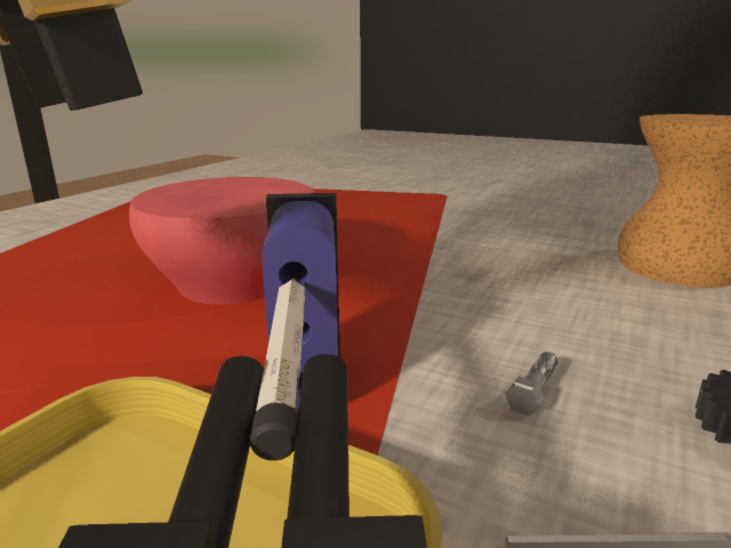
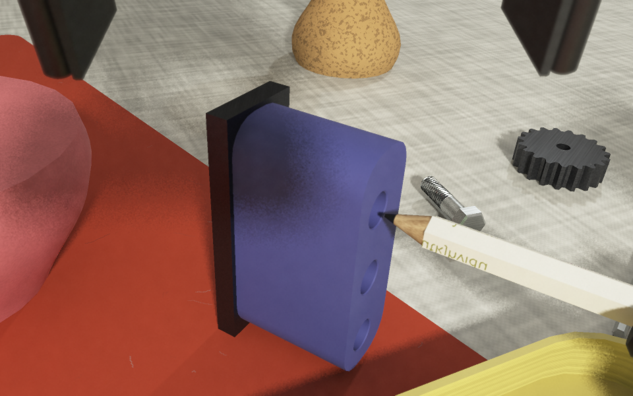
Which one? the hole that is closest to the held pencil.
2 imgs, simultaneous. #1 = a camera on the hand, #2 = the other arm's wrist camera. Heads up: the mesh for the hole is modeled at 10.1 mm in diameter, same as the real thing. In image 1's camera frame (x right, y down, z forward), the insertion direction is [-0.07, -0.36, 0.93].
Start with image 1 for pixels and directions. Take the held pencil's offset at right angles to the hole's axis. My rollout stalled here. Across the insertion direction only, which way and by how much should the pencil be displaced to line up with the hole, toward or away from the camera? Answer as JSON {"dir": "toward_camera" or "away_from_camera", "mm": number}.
{"dir": "toward_camera", "mm": 0.7}

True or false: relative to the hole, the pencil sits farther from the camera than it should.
True
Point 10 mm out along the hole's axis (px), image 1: (292, 286)
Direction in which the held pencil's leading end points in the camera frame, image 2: [-0.85, -0.32, 0.41]
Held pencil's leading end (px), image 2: (385, 215)
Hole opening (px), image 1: (293, 275)
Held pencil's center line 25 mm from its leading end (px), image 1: (289, 310)
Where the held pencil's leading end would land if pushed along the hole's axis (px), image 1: (294, 277)
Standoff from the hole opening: 2.0 mm
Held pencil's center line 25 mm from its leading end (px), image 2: (480, 250)

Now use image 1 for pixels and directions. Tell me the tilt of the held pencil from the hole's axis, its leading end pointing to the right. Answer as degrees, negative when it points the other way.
0
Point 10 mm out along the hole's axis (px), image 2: (414, 223)
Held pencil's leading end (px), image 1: (293, 279)
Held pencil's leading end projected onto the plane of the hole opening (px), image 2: (378, 212)
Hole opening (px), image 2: (378, 210)
